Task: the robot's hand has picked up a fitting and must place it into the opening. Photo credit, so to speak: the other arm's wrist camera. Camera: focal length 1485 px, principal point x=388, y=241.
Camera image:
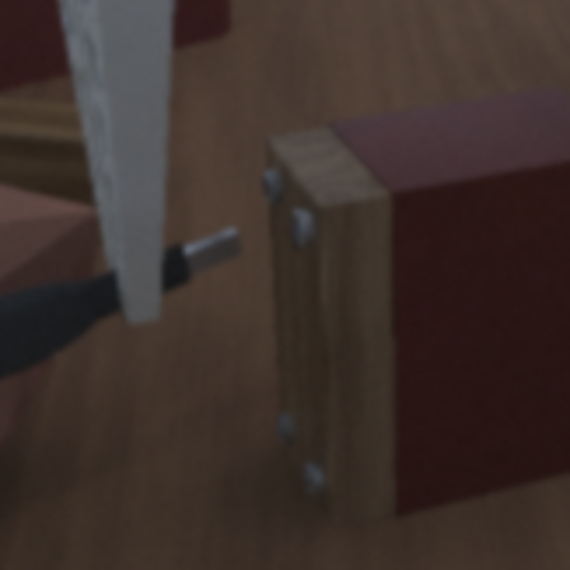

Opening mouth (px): x=295, y=235
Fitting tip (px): x=237, y=241
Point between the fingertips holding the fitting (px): x=135, y=301
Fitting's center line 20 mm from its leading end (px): x=111, y=293
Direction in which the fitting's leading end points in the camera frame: [0.83, -0.36, 0.42]
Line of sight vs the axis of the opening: 75°
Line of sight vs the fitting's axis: 70°
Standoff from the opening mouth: 7 mm
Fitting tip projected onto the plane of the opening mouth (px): x=280, y=233
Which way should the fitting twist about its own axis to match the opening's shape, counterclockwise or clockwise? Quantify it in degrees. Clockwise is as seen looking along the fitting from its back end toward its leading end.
Unclear from this view: somewhere between 18° clockwise and 44° counterclockwise. A closer look or another angle would help.
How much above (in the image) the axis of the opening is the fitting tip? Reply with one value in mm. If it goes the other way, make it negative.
+1
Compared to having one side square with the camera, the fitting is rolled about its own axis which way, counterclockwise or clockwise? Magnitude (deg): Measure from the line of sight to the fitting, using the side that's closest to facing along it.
Hard to tell from this view: somewhere between 61° clockwise and 2° counterclockwise. I'd look again from closer, or from another side.
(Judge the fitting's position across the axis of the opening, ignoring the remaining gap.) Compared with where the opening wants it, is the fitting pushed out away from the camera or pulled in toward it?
Pushed out
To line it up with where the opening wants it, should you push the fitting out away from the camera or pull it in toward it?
Pull in
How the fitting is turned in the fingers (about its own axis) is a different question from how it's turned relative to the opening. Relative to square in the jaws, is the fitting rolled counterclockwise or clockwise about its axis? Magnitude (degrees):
Unclear from this view: probably between 44° clockwise and 19° counterclockwise. A closer look or another angle would help.
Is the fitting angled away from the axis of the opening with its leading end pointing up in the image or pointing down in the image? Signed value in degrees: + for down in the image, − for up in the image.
-11
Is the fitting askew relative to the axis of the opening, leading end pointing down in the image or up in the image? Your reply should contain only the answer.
Up
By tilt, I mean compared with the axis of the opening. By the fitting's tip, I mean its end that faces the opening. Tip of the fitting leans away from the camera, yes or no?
Yes
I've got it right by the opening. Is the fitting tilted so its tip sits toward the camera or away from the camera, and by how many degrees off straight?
Tip away from the camera, 7°
